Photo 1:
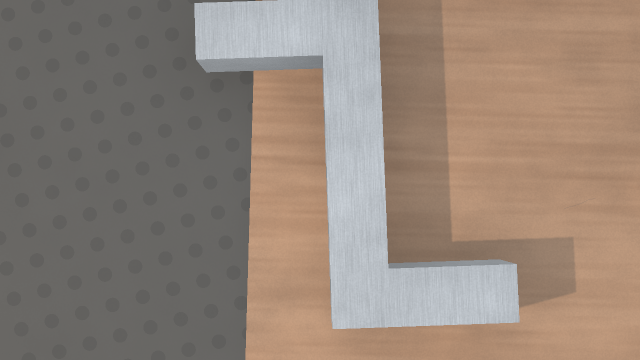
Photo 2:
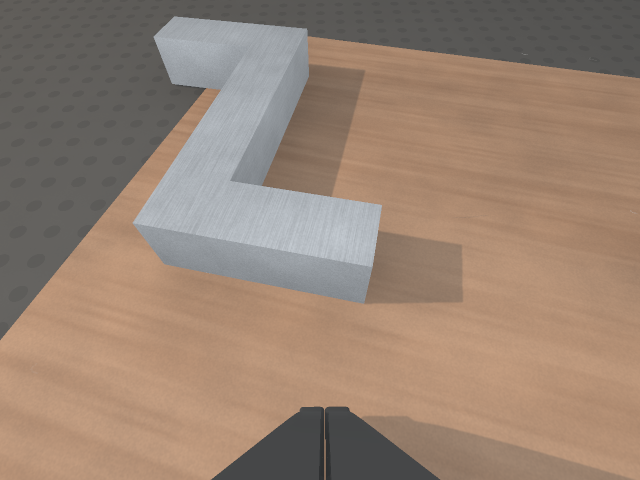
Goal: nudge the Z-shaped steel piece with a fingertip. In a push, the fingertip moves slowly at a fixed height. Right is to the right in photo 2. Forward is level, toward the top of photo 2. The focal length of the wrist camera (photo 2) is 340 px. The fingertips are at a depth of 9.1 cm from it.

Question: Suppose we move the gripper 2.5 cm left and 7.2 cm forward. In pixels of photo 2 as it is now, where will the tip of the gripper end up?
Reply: (257, 213)

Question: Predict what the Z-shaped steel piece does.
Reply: It slides along with almost no turn.

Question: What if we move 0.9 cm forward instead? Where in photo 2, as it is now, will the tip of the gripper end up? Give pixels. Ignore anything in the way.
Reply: (325, 388)
